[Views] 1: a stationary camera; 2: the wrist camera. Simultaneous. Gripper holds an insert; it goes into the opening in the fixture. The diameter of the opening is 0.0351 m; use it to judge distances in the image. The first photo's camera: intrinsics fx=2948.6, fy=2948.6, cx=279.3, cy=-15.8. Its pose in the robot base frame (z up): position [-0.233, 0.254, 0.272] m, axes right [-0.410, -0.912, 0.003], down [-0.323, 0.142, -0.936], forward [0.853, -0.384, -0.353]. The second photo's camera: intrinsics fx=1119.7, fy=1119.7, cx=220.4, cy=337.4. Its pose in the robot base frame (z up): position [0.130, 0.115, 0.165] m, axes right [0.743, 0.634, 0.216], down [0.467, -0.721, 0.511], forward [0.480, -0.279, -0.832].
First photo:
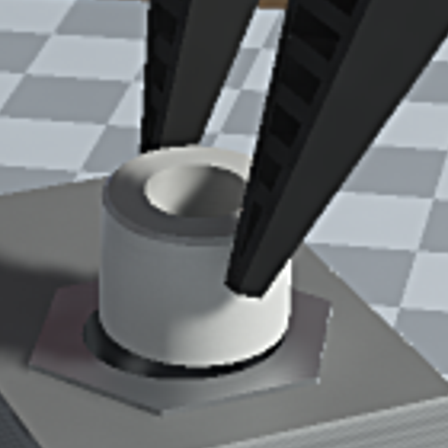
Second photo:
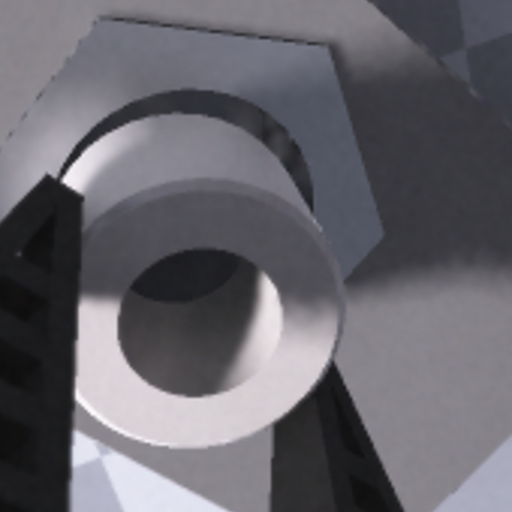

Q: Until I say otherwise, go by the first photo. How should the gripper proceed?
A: Swing the insert's rear end 2.1 degrees to the left and 5.6 degrees away from the viewer, pivoting on its leading end. Move the insert 1.8 mm to the left. Then push it straight in.
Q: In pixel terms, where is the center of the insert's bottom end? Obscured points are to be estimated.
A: (194, 313)
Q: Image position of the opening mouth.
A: (183, 331)
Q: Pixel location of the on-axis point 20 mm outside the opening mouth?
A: (182, 226)
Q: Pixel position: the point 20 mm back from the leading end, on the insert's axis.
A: (197, 213)
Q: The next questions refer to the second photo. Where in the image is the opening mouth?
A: (183, 220)
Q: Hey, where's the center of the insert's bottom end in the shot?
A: (176, 239)
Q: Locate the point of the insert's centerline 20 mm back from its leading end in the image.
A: (195, 307)
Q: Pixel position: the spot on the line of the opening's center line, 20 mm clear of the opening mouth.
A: (216, 294)
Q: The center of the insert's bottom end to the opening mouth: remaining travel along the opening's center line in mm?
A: 3.5 mm
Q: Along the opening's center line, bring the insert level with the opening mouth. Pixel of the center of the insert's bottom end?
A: (171, 227)
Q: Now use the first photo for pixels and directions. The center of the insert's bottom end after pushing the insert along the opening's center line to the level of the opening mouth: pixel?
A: (194, 331)
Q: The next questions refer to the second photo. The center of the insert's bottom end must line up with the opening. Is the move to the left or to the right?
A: right
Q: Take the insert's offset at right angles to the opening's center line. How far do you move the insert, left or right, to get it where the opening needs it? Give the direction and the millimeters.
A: 1.8 mm right
